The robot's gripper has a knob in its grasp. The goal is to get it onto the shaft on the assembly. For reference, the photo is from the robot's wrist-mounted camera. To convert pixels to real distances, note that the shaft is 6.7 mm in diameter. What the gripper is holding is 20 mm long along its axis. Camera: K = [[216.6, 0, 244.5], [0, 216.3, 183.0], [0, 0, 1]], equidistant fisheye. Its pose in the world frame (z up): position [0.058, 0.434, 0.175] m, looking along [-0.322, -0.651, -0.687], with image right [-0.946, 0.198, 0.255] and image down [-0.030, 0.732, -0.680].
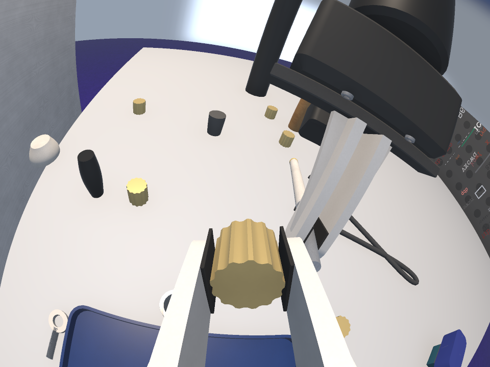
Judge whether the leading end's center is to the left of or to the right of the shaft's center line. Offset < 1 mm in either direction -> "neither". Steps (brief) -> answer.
Leading end at (246, 244), shaft at (312, 267)
Gap along the axis ≈ 4.5 mm
Pushed straight on, it lands at (248, 236)
Its miss has a component of 65.3 px to the left
Scale that way ≈ 2.69 px/mm
Offset = 65.3 / 2.69 = 24.3 mm
=> Left
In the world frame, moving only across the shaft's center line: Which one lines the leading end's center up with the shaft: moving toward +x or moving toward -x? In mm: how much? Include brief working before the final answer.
Move to the right ≈ 24.2 mm, along [-0.88, 0.30, 0.38]
Move further from the camera ≈ 14.8 mm, along [-0.21, 0.47, -0.86]
x: 24.2 × -0.88 + 14.8 × -0.21 = -24.4 mm
=> -x, 24.4 mm
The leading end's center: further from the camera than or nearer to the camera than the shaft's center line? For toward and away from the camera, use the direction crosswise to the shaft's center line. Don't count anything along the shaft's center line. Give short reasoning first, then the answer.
Leading end at (246, 244), shaft at (312, 267)
Gap along the axis ≈ 4.5 mm
Pushed straight on, it lands at (248, 236)
Its miss has a component of 30.5 px nearer to the camera
Scale that way ≈ 2.06 px/mm
Offset = 30.5 / 2.06 = 14.8 mm
=> Nearer
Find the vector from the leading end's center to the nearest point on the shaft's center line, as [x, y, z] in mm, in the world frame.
[-24.4, 14.2, -3.4]
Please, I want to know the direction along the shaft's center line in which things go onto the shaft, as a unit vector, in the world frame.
[-0.43, -0.83, -0.35]
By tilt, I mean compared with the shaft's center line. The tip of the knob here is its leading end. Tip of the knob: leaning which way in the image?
Left
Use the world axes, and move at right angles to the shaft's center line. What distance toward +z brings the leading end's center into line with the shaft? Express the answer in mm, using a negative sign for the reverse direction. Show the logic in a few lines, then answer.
Move to the right ≈ 24.2 mm, along [-0.88, 0.30, 0.38]
Move further from the camera ≈ 14.8 mm, along [-0.21, 0.47, -0.86]
z: 24.2 × 0.38 + 14.8 × -0.86 = -3.5 mm
=> -3.5
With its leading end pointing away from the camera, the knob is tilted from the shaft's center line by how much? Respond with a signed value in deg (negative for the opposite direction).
-1
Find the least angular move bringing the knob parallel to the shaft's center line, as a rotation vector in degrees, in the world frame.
[-1, 4, -9]
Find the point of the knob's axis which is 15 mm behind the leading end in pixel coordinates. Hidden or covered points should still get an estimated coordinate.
(247, 275)
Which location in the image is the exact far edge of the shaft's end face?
(311, 273)
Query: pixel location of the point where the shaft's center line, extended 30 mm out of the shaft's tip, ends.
(320, 333)
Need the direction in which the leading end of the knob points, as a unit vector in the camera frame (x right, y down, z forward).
[-0.01, -0.37, 0.93]
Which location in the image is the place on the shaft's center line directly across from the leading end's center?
(313, 275)
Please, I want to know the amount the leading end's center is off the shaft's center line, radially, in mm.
28.4 mm
